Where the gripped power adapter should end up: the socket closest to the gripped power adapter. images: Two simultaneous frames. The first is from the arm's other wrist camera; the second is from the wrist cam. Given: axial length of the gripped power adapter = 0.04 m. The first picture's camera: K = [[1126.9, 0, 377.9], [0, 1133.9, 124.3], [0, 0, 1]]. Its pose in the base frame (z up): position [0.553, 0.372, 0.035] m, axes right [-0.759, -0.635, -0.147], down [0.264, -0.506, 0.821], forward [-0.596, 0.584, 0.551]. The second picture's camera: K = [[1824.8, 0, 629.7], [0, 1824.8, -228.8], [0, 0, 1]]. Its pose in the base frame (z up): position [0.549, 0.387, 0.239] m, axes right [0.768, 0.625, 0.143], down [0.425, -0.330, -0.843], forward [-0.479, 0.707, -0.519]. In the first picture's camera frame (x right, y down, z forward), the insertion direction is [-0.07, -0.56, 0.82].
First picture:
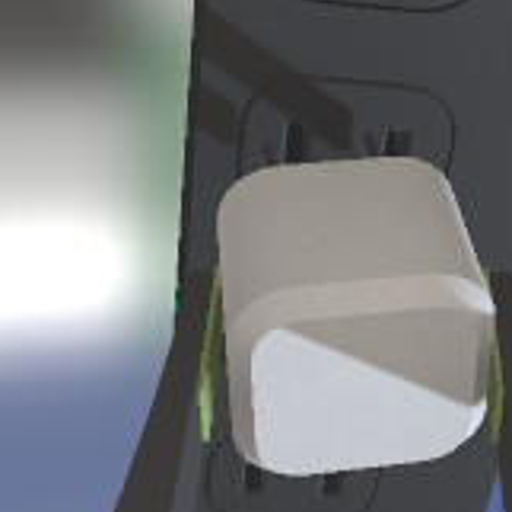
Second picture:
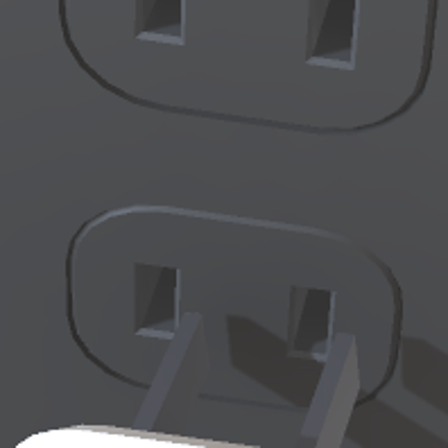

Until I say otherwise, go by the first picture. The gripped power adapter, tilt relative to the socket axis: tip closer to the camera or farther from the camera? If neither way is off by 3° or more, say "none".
none

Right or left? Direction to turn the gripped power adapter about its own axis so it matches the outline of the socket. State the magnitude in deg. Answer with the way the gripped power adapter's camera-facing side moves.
right, 7°

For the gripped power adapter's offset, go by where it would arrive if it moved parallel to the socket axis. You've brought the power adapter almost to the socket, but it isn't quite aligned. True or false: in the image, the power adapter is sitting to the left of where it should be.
True

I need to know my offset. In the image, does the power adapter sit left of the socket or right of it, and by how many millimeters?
Left of it, 3.7 mm

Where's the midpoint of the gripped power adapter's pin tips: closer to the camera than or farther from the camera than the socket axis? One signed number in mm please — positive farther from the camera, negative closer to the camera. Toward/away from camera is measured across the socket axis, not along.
-1.3

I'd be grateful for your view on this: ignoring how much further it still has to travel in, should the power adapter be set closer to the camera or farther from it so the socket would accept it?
farther

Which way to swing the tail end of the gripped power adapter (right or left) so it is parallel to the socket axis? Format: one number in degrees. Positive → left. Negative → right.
5

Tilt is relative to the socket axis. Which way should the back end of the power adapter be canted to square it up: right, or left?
It should be canted left.
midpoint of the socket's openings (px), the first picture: (345, 153)
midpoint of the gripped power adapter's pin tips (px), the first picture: (316, 156)
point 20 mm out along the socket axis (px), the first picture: (353, 256)
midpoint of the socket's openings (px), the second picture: (233, 313)
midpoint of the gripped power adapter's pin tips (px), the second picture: (273, 346)
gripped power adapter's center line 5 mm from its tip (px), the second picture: (254, 396)
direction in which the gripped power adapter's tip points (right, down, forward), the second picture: [0.15, -0.53, 0.84]
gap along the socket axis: 2.2 mm
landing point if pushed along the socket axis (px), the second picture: (279, 325)
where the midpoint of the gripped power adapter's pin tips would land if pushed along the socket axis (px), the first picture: (316, 146)

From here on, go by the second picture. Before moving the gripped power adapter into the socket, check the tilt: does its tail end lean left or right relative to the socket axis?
left

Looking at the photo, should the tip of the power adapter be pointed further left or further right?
It should be pointed further left.
